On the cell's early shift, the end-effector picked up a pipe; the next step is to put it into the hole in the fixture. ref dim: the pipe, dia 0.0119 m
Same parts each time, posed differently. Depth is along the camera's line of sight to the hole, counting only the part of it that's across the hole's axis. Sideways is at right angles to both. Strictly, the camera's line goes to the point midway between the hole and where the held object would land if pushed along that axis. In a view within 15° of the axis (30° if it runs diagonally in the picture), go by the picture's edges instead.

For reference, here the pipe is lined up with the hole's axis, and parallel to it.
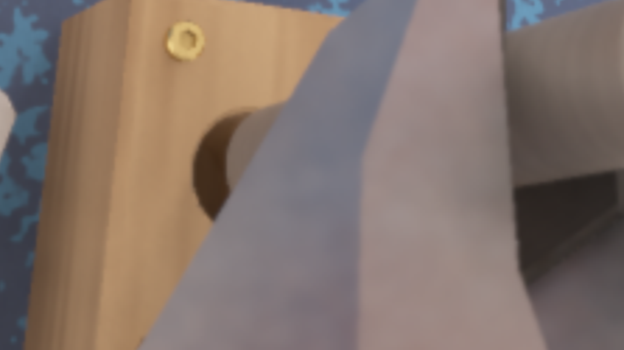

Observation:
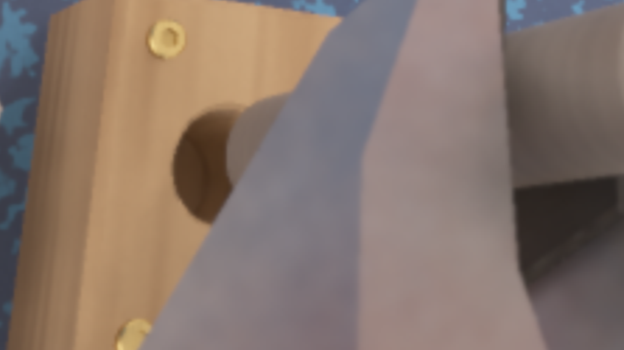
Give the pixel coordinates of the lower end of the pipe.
[280, 155]
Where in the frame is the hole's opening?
[228, 166]
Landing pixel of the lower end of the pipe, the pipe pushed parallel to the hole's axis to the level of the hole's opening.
[227, 166]
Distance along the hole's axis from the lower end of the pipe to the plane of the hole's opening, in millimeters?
11.8 mm

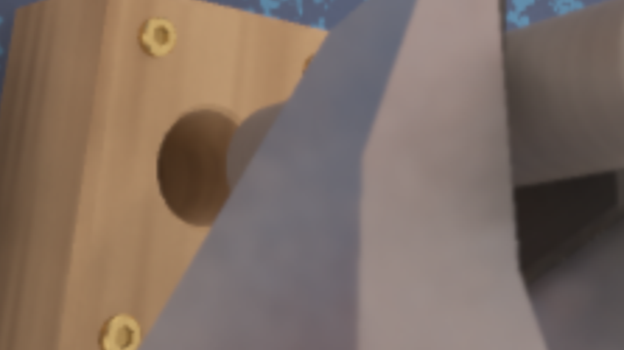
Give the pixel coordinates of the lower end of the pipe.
[280, 164]
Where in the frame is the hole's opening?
[208, 167]
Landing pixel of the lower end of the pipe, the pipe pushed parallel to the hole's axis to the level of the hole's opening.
[196, 176]
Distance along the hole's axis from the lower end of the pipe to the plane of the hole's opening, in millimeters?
14.3 mm

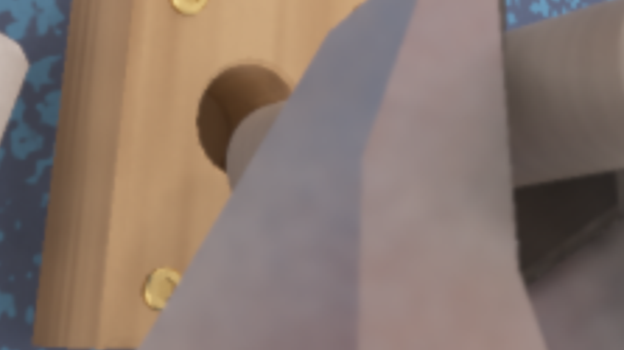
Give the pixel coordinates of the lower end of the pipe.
[280, 164]
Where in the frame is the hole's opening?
[251, 120]
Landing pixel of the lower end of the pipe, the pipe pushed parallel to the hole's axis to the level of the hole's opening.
[230, 173]
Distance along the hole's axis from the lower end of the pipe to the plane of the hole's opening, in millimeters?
11.4 mm

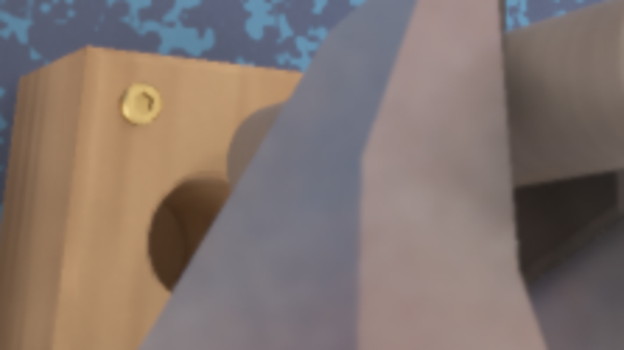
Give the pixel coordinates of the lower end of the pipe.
[280, 164]
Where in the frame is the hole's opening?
[208, 239]
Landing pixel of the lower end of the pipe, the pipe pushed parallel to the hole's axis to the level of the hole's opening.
[246, 172]
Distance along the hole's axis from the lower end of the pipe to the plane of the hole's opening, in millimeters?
7.3 mm

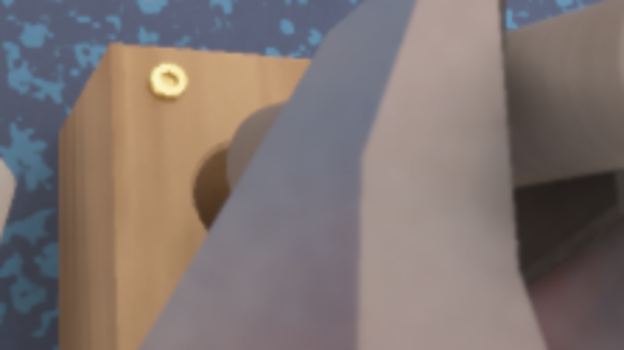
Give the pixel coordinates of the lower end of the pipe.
[280, 164]
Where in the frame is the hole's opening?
[252, 195]
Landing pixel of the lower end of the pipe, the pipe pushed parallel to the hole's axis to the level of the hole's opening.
[246, 207]
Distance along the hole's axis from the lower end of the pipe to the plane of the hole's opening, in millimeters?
9.4 mm

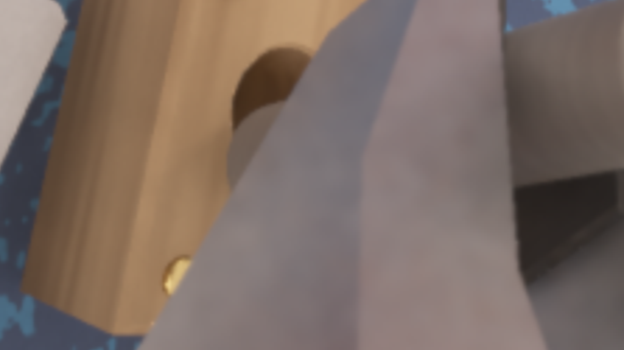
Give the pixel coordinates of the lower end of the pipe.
[280, 164]
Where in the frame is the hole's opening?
[284, 107]
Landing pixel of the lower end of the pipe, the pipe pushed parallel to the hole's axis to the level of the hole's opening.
[250, 157]
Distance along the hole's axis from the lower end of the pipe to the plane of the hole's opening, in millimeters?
5.2 mm

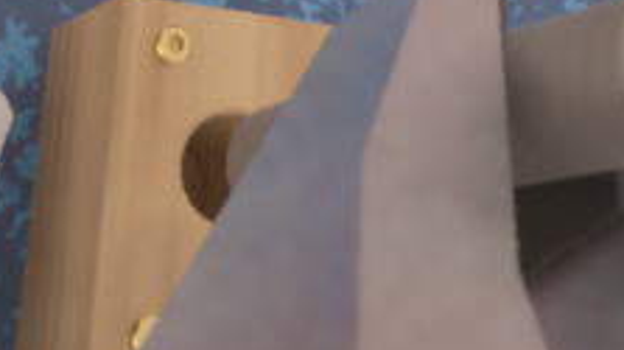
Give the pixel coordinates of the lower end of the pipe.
[280, 164]
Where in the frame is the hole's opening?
[233, 168]
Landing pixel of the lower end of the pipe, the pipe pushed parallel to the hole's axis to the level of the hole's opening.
[203, 185]
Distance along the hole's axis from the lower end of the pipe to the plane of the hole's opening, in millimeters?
16.2 mm
